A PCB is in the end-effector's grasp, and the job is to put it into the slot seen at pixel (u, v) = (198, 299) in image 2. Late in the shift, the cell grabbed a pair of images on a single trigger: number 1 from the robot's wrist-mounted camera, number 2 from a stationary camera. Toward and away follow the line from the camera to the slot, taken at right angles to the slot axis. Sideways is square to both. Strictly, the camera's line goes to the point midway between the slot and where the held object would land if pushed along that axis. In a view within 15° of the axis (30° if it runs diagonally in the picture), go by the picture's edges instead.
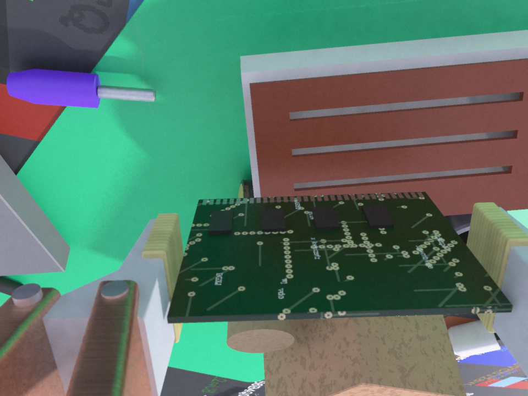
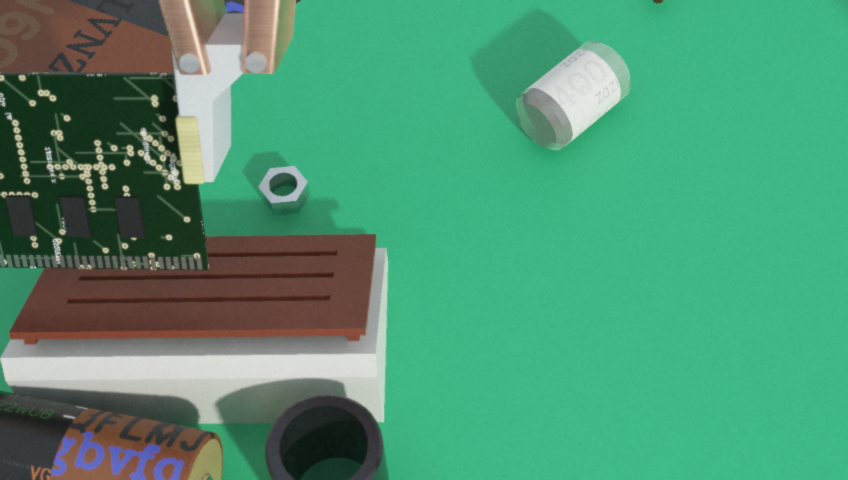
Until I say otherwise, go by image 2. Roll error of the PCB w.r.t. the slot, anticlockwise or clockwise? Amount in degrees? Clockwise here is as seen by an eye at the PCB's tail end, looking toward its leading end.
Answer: 3° clockwise
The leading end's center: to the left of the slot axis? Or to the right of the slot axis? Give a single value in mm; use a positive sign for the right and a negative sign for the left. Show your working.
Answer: Leading end at x=79, y=267, slot at x=198, y=299
Gap along the axis ≈ 9.8 mm
Pushed straight in, it lands at x=85, y=299
Its miss has a component of 111.2 px to the left
Scale that way ≈ 3.91 px/mm
Offset = 111.2 / 3.91 = 28.4 mm
Final answer: -28.4
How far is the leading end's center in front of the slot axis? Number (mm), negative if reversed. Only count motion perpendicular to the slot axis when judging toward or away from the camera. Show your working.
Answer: Image 2: leading end at x=79, y=267, slot at x=198, y=299
Image 1: leading end at x=311, y=197, slot at x=402, y=178
Let g be the gap along the axis, d the offset away from image 2's camera, and s the offset to the right in image 2
s ≈ -28.4 mm
In image 2 it looks 12.4 mm out along the axis: 0.86 g + 0.51 d + 0.02 s = 12.4
In image 1 it looks -10.0 mm out along the axis: 0.48 g - 0.84 d + 0.24 s = -10.0
Solving: g = 9.6 mm, d = 9.3 mm
Final answer: -9.3
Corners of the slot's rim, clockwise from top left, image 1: x=294, y=183, x=511, y=165, x=510, y=173, x=295, y=191
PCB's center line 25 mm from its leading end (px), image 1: x=321, y=240
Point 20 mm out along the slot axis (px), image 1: x=422, y=206
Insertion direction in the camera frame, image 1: [-0.01, -0.43, 0.90]
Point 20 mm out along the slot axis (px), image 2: x=189, y=232
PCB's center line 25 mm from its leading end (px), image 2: x=63, y=181
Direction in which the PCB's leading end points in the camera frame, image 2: [0.03, 0.87, 0.49]
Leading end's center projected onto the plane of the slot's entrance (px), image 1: x=308, y=184
